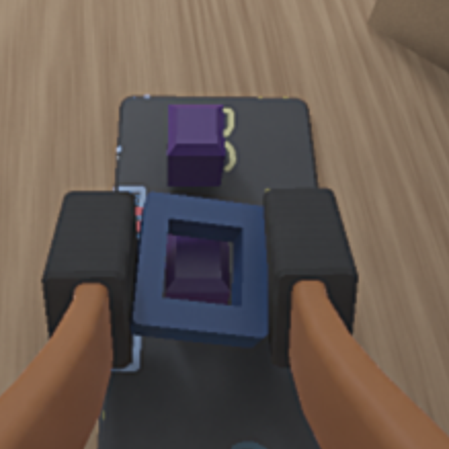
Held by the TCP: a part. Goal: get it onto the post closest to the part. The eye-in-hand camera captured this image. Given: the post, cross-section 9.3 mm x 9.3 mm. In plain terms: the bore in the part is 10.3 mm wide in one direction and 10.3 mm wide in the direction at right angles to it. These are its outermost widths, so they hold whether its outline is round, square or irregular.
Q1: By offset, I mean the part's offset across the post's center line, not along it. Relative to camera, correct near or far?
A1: Far
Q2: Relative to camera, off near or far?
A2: Near
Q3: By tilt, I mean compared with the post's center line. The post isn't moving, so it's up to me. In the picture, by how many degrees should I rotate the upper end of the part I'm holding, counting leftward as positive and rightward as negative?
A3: 8°
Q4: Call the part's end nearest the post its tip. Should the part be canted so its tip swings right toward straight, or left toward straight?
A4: Right
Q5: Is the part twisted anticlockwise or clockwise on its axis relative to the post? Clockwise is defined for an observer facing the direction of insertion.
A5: Clockwise
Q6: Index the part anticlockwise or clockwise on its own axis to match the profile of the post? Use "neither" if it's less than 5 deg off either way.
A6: neither
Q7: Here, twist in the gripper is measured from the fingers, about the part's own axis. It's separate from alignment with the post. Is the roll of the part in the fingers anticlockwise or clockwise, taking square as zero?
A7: Clockwise
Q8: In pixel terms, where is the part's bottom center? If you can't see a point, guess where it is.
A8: x=195, y=275
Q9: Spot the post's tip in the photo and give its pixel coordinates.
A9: x=198, y=255
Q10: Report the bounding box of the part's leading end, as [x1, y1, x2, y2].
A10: [127, 208, 256, 349]
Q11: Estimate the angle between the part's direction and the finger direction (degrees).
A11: 61 deg
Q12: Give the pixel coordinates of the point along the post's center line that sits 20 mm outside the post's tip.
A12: x=205, y=201
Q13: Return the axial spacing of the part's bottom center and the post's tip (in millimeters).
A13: 2.5 mm
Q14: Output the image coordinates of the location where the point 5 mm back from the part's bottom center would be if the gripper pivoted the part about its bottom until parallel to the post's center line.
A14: x=197, y=263
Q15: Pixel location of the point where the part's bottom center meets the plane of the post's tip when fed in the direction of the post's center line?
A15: x=195, y=280
